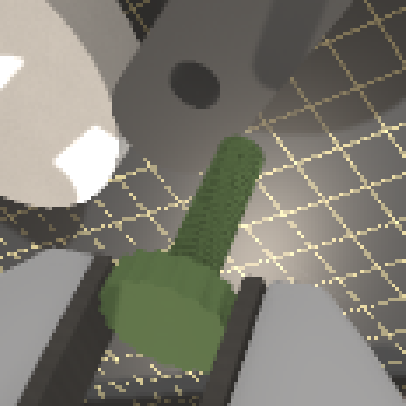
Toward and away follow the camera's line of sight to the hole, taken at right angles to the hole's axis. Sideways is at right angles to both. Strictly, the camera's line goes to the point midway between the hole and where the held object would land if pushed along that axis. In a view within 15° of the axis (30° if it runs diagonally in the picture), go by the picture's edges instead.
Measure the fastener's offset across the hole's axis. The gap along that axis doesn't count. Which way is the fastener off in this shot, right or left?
It's off to the right.

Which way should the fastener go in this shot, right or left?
It should go left.
